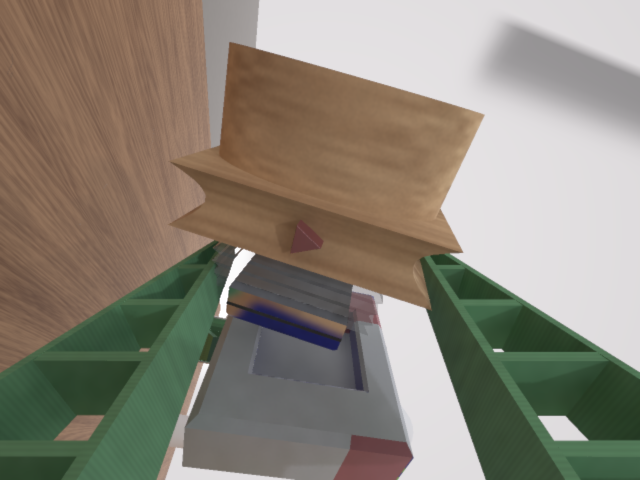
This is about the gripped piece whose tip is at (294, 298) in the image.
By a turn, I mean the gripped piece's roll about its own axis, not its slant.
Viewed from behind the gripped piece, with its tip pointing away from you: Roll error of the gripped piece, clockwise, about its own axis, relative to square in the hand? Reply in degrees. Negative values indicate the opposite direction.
11
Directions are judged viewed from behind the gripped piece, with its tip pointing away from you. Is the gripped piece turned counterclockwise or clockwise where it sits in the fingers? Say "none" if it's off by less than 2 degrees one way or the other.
Clockwise
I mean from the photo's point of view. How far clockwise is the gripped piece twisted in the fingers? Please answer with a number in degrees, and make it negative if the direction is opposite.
11
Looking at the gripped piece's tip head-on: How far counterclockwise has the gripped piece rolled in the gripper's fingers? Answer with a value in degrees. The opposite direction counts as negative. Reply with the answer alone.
11
